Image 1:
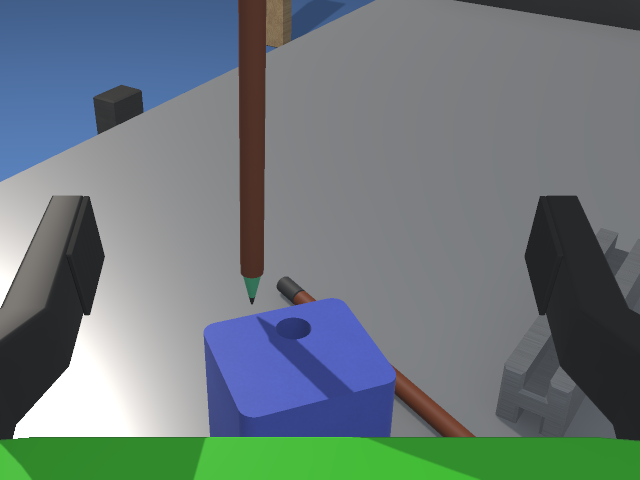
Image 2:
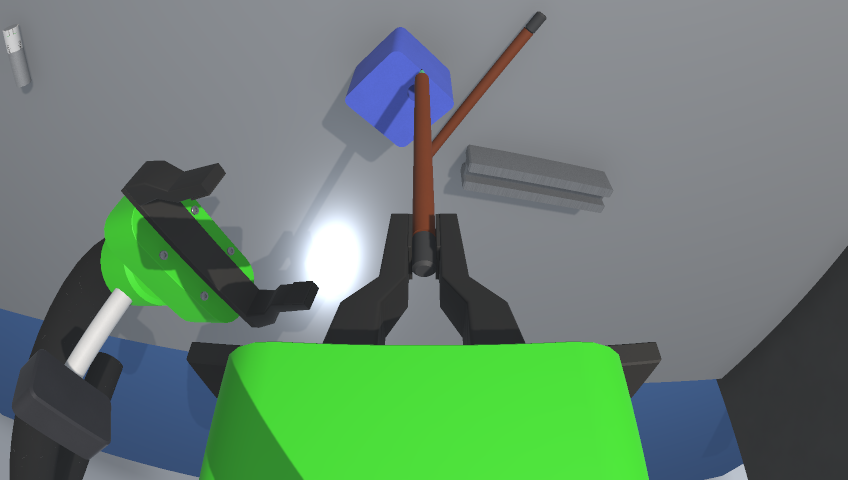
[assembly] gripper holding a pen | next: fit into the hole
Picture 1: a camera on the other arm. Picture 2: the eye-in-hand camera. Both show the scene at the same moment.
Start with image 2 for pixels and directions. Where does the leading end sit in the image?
(421, 69)
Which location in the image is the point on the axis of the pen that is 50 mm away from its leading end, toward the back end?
(422, 115)
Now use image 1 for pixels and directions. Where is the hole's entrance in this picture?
(293, 328)
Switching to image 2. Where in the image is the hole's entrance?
(417, 92)
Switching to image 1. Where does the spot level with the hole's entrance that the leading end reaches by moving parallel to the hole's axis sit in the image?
(252, 311)
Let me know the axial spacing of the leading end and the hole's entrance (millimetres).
3.1 mm
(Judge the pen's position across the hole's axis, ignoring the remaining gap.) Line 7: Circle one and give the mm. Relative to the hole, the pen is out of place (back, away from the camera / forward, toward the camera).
Back, away from the camera, 8.8 mm
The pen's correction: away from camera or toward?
Toward the camera.
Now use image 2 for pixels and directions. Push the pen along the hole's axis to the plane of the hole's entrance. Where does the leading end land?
(421, 67)
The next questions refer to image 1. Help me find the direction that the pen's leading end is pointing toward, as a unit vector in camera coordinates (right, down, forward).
[-0.04, 0.85, 0.52]
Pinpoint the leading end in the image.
(252, 303)
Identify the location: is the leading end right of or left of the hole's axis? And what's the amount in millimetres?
left, 12.8 mm
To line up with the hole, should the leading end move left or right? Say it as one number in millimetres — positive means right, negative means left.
12.8
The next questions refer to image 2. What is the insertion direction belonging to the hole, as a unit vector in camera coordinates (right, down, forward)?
[0.00, -0.70, 0.71]
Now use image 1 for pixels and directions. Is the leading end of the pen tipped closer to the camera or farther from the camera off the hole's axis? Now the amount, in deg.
0°
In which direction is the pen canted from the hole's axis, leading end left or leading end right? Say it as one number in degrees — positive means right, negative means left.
-1
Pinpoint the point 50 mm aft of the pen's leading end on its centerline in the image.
(252, 159)
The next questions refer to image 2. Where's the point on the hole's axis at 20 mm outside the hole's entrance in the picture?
(416, 109)
